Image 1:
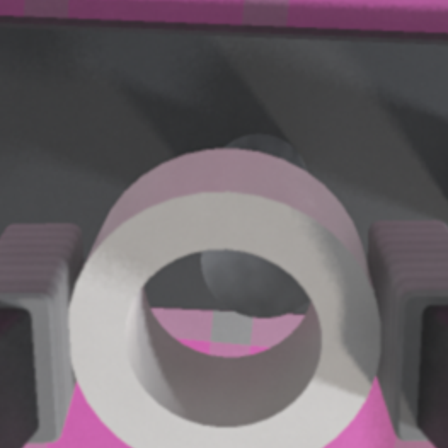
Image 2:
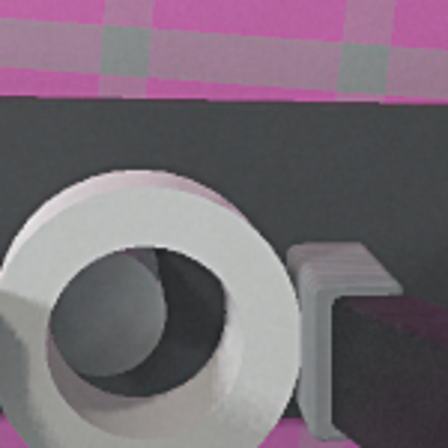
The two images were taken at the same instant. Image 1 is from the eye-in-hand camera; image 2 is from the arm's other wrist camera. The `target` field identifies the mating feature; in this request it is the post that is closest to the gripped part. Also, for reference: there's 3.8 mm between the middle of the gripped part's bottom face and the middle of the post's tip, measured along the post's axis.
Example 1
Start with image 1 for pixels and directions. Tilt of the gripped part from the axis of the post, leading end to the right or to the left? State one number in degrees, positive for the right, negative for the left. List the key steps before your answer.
Leading end at [228, 279]
10 mm back along its center line: [225, 312]
If it were straight, that would be at [227, 312]
The difference has a component of 2.1 px to the left
At about 8.34 px/mm, that's 2.1 / 8.34 = 0.3 mm
Its rear end leans asin(0.3 / 10) = 2° that way, so its leading end points to the right
So: +2
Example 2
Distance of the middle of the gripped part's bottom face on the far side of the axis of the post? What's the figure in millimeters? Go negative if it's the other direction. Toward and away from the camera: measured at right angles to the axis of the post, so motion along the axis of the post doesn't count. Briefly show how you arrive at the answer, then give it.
Image 1: leading end at [228, 279], post at [263, 261]
Image 2: leading end at [137, 311], post at [100, 313]
Let g be the gap along the axis, d the offset away from image 1's camera, and s the offset to the right in image 1
s ≈ -4.6 mm
In image 1 it looks 2.1 mm out along the axis: 0.37 g + 0.93 d + 0.04 s = 2.1
In image 2 it looks -0.3 mm out along the axis: 0.22 g - 0.97 d + 0.06 s = -0.3
Solving: g = 3.9 mm, d = 0.9 mm
So: +0.9
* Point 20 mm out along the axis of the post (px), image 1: [267, 327]
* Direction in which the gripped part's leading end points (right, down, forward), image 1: [0.06, -0.29, 0.95]
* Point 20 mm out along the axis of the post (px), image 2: [100, 353]
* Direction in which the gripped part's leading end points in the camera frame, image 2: [-0.02, -0.21, 0.98]
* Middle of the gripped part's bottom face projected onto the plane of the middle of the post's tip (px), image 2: [136, 304]
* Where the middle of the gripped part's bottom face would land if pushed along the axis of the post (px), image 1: [228, 268]
